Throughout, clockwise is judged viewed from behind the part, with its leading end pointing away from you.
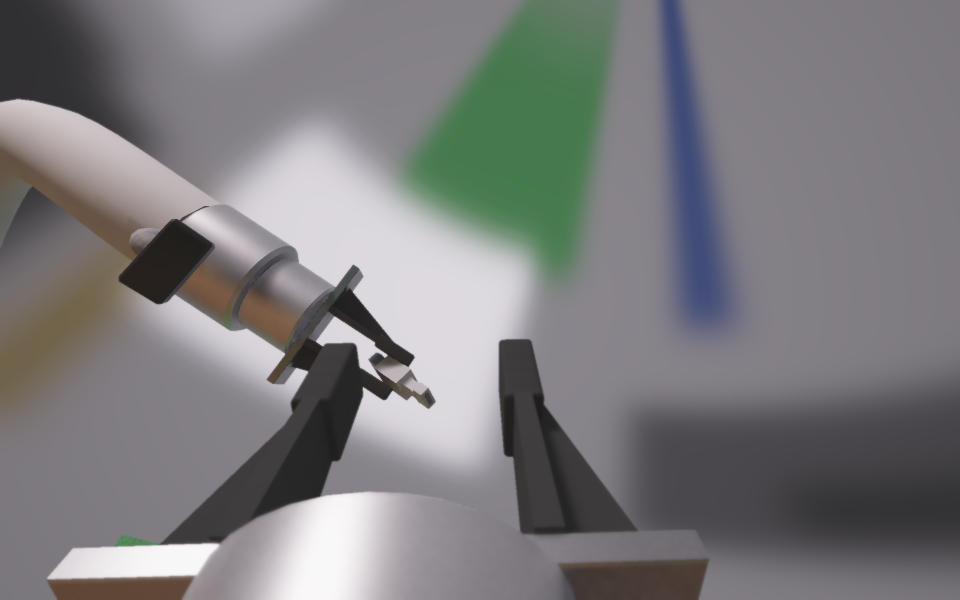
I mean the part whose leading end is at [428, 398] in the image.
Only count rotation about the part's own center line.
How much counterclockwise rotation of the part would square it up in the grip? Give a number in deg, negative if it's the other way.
-18
